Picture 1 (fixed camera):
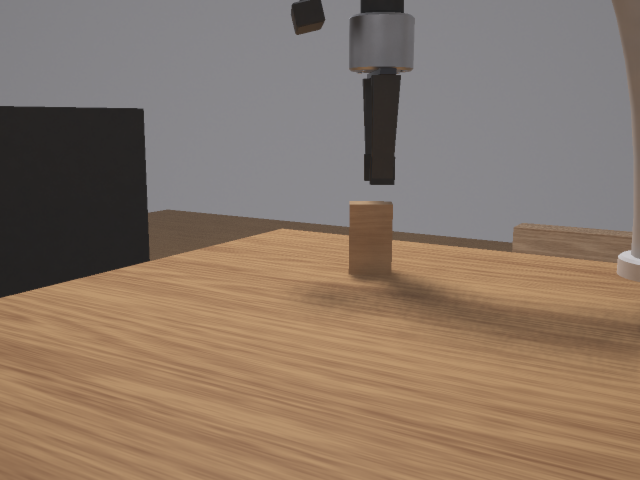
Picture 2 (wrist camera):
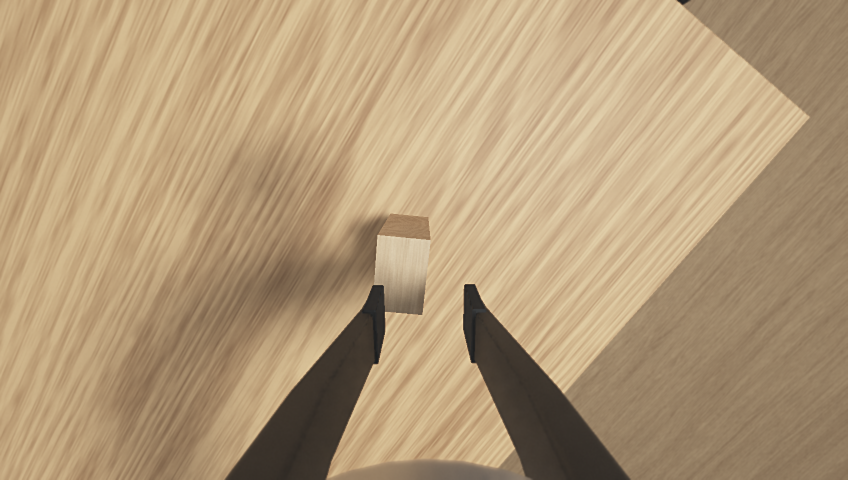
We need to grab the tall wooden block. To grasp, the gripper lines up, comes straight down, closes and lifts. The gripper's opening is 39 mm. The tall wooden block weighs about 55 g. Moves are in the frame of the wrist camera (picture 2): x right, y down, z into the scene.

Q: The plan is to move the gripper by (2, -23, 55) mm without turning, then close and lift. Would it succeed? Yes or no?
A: No

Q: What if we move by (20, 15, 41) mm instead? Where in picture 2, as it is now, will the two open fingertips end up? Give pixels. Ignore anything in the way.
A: (424, 318) and (487, 317)

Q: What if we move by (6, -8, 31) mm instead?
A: (401, 284) and (467, 283)
